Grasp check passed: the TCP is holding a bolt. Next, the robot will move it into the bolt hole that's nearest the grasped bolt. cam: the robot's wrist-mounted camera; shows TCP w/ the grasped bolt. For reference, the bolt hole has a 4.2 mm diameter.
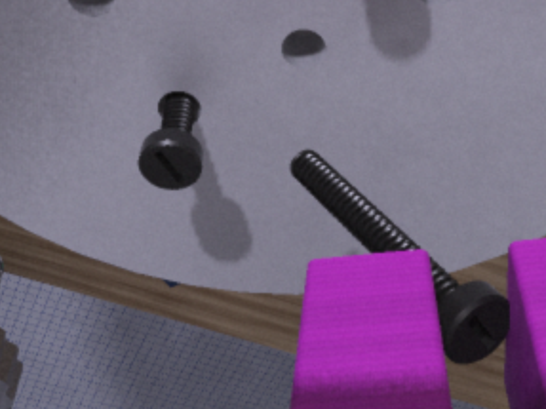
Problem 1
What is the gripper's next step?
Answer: Swing the bolt's rear end 27 degrees to the left and 7 degrees away from the viewer, pivoting on its tip. Shift the bolt 0.004 m toward the viewer. Then guide it straight in.
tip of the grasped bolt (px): (304, 163)
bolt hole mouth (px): (303, 49)
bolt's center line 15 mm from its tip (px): (395, 250)
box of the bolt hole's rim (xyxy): [281, 29, 325, 68]
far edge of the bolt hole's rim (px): (303, 68)
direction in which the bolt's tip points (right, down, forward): [-0.52, -0.47, 0.71]
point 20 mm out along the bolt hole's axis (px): (305, 181)
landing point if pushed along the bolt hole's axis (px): (303, 86)
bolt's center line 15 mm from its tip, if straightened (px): (305, 284)
